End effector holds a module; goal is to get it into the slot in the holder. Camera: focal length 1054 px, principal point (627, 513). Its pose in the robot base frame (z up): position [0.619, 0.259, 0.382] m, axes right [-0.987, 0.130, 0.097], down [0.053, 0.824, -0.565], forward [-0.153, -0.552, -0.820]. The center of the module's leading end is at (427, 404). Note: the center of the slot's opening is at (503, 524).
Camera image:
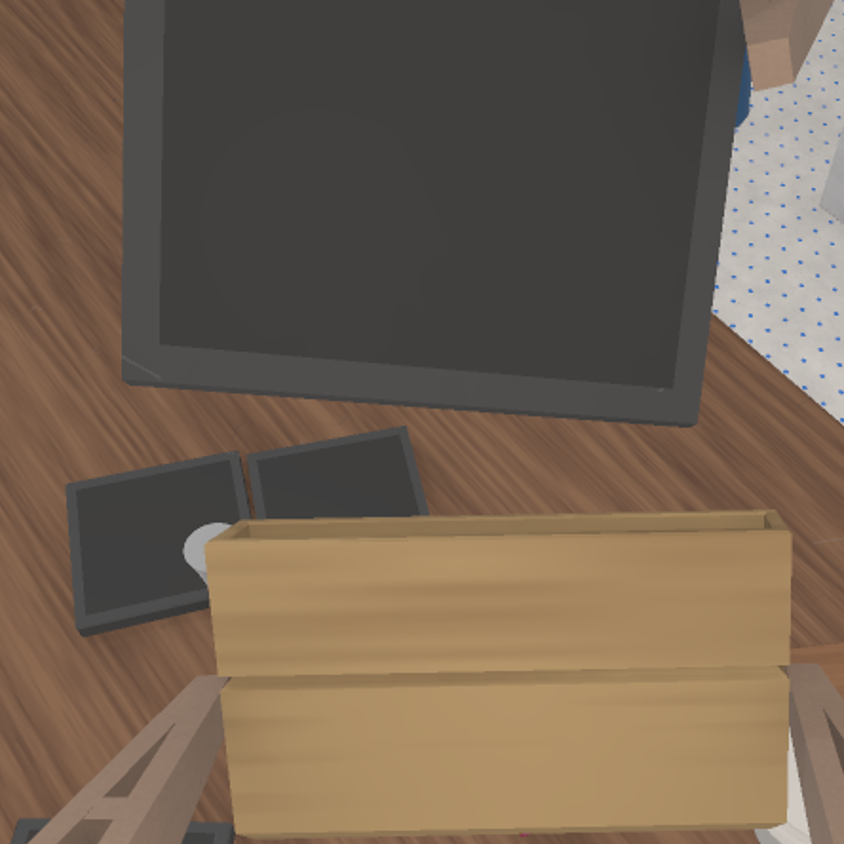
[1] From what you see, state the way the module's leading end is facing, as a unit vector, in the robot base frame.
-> [0.13, 0.66, -0.74]
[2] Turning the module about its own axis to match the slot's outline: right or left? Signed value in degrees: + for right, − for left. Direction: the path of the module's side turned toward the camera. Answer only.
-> -14
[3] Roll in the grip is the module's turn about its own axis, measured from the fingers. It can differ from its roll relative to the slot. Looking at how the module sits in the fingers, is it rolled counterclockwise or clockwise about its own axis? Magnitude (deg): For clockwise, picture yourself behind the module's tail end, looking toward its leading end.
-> counterclockwise, 23°
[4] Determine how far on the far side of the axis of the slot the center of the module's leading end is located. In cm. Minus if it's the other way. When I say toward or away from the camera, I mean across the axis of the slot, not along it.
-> -0.16
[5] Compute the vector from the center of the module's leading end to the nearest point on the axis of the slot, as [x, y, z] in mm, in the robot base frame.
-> [-8.8, -1.2, -1.1]
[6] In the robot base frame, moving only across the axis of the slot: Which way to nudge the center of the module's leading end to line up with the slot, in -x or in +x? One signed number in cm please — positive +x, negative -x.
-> -0.88
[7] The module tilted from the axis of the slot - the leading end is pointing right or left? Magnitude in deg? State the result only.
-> left, 7°
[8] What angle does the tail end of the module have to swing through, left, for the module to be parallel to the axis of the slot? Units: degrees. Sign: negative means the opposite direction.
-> 7
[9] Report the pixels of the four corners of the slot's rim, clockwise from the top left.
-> (225, 538), (248, 522), (764, 512), (773, 527)
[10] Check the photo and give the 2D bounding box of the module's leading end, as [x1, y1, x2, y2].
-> [129, 378, 689, 428]
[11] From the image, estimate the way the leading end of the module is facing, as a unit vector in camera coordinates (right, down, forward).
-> [-0.11, 0.97, 0.22]
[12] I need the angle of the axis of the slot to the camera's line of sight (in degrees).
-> 77°
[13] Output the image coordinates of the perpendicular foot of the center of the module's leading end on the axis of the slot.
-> (497, 400)
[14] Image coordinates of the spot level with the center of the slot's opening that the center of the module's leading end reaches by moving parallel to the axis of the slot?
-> (435, 531)
